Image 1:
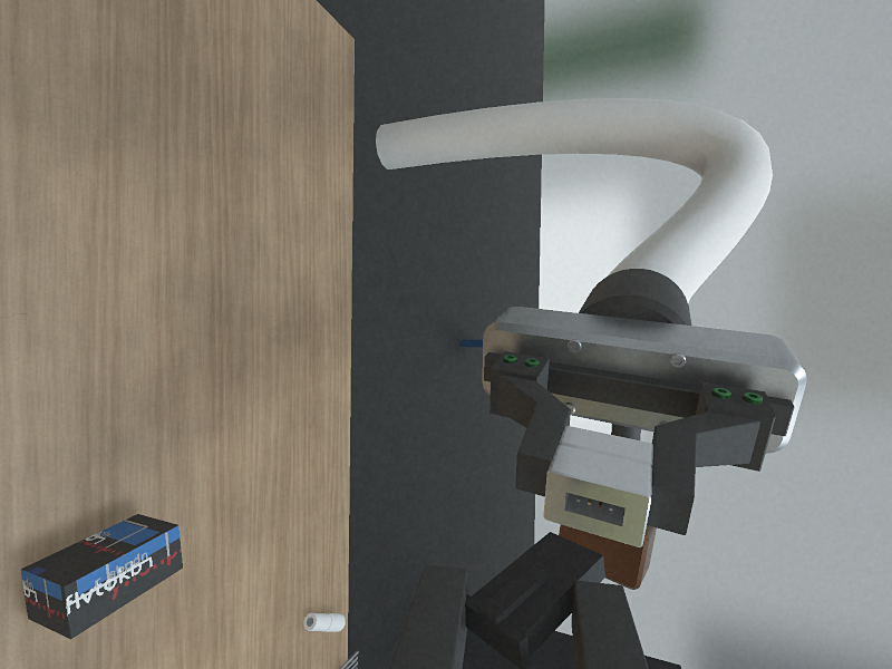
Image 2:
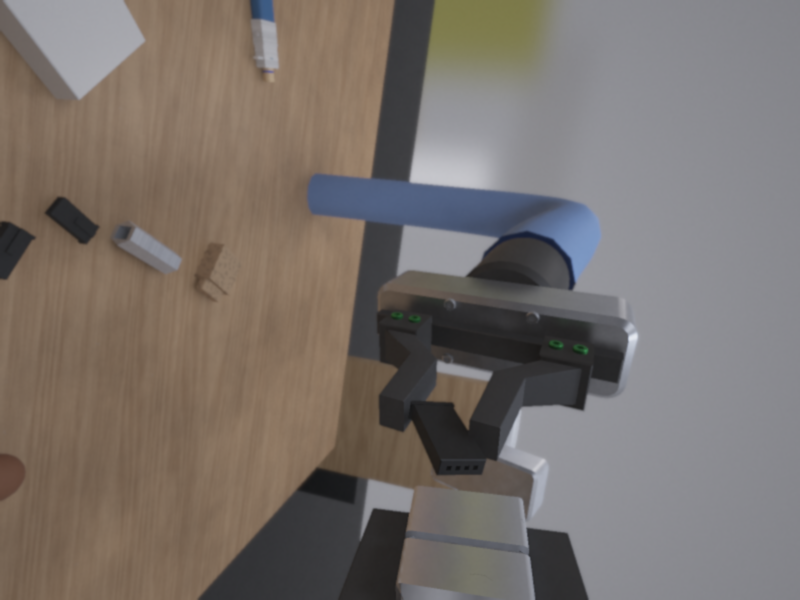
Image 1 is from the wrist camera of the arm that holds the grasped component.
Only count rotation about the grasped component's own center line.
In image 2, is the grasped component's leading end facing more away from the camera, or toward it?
toward

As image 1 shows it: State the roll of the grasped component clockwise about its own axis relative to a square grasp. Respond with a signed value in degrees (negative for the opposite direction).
-10

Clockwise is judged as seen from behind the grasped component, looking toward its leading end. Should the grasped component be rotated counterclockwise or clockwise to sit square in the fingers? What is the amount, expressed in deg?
clockwise, 10 degrees
